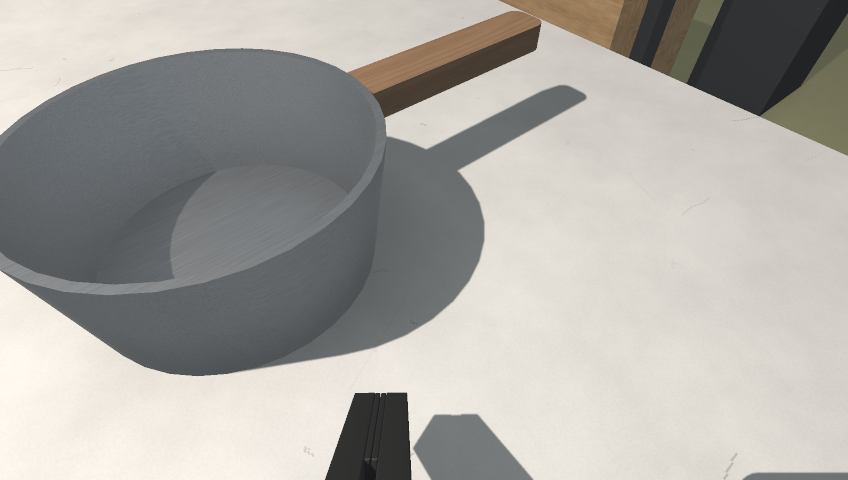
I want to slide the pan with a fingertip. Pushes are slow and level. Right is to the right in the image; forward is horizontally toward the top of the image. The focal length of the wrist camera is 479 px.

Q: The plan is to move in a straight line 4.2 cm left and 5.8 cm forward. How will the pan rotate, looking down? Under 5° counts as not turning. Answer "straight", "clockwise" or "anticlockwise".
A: straight
